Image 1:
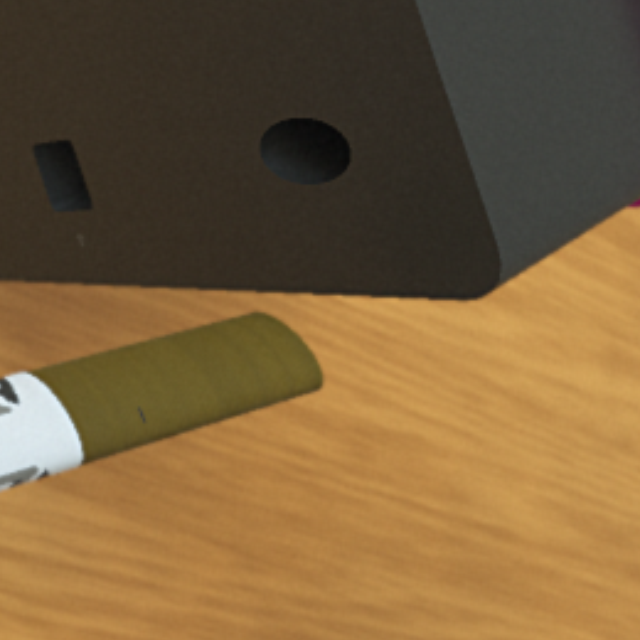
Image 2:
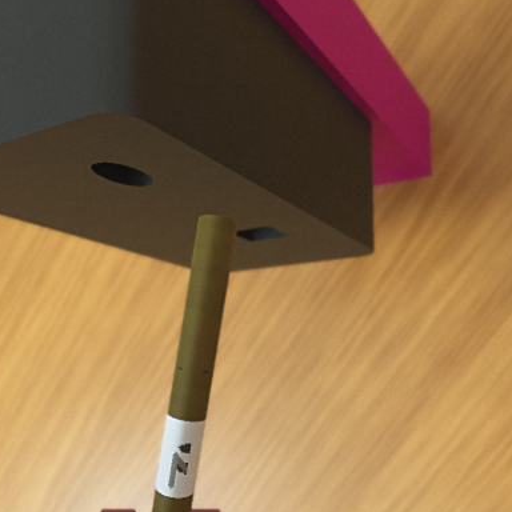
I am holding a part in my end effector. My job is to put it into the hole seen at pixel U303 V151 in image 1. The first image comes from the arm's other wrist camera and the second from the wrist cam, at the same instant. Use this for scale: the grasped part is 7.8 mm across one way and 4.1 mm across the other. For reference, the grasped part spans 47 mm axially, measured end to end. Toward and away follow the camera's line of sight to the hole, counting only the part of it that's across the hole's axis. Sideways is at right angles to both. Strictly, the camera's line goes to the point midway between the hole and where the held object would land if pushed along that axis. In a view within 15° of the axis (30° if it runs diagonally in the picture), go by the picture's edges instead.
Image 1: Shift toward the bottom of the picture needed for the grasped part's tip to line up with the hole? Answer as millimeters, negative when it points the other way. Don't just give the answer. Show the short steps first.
Leading end at (283, 350), hole at (303, 151)
Gap along the axis ≈ 7.2 mm
Pushed straight in, it lands at (349, 312)
Its miss has a component of 164.1 px toward the bottom of the picture
Scale that way ≈ 14.11 px/mm
Offset = 164.1 / 14.11 = 11.6 mm
Answer: -11.6

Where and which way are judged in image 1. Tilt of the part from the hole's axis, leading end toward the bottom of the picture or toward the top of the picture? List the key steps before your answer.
Leading end at (283, 350)
20 mm back along its center line: (51, 417)
If it were straight, that would be at (66, 477)
The difference has a component of 61.1 px toward the top of the picture
At about 16.76 px/mm, that's 61.1 / 16.76 = 3.6 mm
Its back end leans asin(3.6 / 20) = 10° that way, so its leading end points toward the bottom of the picture
Answer: down

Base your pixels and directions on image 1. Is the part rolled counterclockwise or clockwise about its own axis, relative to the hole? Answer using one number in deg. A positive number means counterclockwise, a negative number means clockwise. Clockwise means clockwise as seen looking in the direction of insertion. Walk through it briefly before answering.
Across its leading end, its midline runs from (247, 319) to (322, 384)
Matched to the hole, that would run from (246, 347) to (323, 355)
So it's rolled about 33° clockwise
Answer: -33

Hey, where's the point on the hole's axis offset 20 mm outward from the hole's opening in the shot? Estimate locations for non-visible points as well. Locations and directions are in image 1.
(97, 248)

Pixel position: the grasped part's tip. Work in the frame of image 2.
(218, 222)

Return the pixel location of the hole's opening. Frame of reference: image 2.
(123, 175)

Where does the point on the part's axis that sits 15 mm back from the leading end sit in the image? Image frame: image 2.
(195, 364)

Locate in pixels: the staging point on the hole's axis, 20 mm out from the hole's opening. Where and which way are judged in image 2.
(120, 349)

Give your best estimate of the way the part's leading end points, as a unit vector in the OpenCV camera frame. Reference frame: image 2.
[0.16, -0.99, -0.02]

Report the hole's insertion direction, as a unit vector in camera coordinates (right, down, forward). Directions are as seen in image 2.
[0.00, -1.00, 0.09]

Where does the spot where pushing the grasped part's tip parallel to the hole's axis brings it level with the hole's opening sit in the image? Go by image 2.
(218, 154)
